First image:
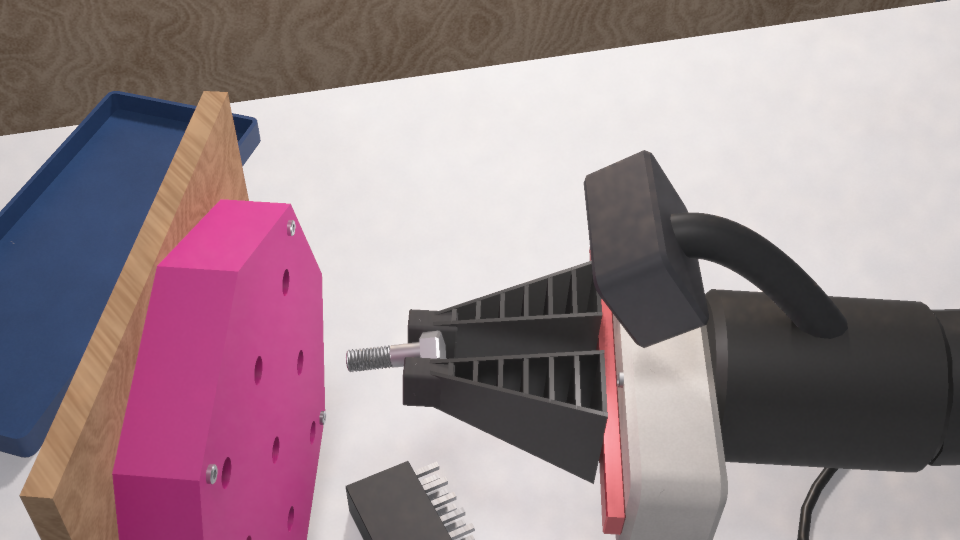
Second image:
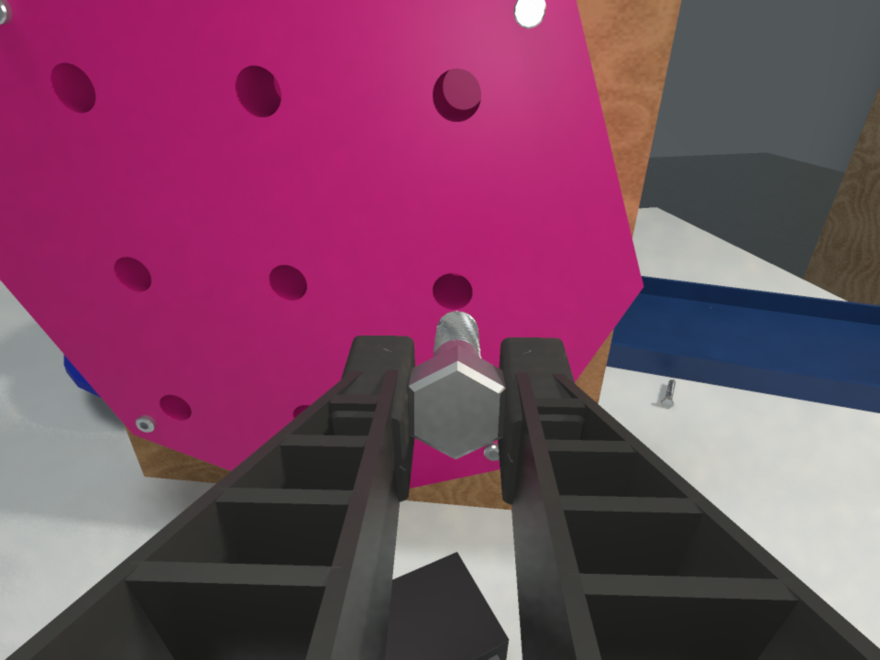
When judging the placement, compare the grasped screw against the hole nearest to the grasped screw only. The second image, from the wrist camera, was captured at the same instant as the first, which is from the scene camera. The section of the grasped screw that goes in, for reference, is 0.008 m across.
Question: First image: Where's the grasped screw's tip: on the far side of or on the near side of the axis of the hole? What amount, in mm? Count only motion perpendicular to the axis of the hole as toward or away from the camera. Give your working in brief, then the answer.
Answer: The first image: tip at (348, 361), hole at (300, 362)
The second image: tip at (457, 330), hole at (452, 291)
Let g be the gap along the axis, d the offset away from the first image's camera, and s the offset downward in the first image
s ≈ -1.7 mm
In the first image it looks 16.4 mm out along the axis: 0.97 g + 0.22 d = 16.4
In the second image it looks 2.2 mm across the axis (right is positive): 0.76 d - 0.65 s = 2.2
Solving: g = 16.6 mm, d = 1.4 mm
=> 1.4 mm to the far side

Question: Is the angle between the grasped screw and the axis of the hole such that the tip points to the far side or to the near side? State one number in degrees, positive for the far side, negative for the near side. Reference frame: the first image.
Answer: 6

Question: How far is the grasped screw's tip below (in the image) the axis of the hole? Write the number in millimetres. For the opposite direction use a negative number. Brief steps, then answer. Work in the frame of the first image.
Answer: Tip at (348, 361), hole at (300, 362)
Gap along the axis ≈ 16.5 mm
Pushed straight in, it lands at (301, 357)
Its miss has a component of 5.1 px toward the top of the picture
Scale that way ≈ 2.93 px/mm
Offset = 5.1 / 2.93 = 1.7 mm
=> -1.7

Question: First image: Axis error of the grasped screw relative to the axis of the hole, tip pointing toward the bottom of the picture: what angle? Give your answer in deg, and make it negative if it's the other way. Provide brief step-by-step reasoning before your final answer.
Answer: Tip at (348, 361)
30 mm back along its center line: (434, 351)
If it were straight, that would be at (435, 367)
The difference has a component of 15.3 px toward the top of the picture
At about 2.95 px/mm, that's 15.3 / 2.95 = 5.2 mm
Its tail end leans asin(5.2 / 30) = 10° that way, so its tip points toward the bottom of the picture
=> 10
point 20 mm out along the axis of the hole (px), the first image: (357, 366)
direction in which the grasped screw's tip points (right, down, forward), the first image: [-0.98, 0.12, 0.16]
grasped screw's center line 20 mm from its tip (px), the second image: (456, 373)
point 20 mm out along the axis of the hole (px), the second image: (443, 338)
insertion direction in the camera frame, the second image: [0.11, -0.50, 0.86]
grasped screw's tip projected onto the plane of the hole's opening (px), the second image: (462, 292)
